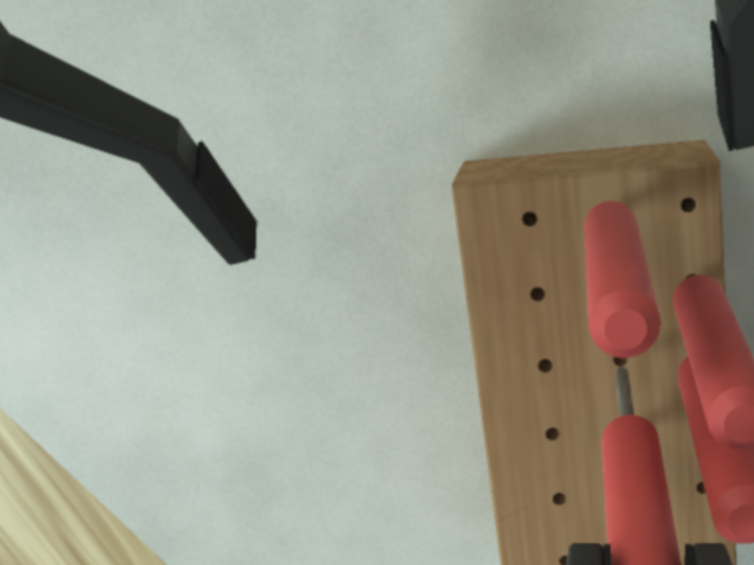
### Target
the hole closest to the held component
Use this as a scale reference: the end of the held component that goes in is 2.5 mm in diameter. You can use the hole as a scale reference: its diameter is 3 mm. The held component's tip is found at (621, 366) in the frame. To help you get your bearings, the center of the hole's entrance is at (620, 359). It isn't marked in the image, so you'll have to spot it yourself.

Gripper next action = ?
It's lined up and straight, so push it straight in.
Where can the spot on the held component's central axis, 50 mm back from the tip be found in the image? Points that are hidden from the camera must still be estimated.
(635, 486)
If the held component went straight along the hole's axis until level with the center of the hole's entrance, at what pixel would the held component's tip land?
(620, 359)
